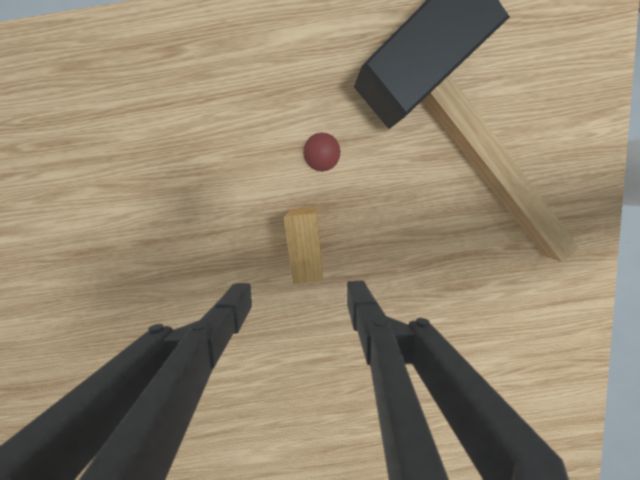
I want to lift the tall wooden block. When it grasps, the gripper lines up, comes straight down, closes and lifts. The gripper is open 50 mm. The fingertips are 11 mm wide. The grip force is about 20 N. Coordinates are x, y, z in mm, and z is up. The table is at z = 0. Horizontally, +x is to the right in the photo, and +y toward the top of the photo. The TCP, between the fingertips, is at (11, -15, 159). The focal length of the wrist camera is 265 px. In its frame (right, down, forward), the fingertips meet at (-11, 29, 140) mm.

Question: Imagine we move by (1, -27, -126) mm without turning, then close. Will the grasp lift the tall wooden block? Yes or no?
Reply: Yes

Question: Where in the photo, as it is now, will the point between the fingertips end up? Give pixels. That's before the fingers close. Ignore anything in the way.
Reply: (308, 269)

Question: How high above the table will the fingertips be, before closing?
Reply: 33 mm

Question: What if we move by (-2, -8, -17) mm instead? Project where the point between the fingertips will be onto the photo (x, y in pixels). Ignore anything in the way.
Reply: (297, 295)

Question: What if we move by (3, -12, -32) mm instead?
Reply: (307, 291)

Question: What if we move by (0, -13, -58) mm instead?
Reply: (304, 279)

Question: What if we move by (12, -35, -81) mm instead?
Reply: (319, 295)

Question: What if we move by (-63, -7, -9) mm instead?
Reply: (188, 300)

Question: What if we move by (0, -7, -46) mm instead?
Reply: (303, 276)

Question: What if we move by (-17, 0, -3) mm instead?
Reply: (267, 292)
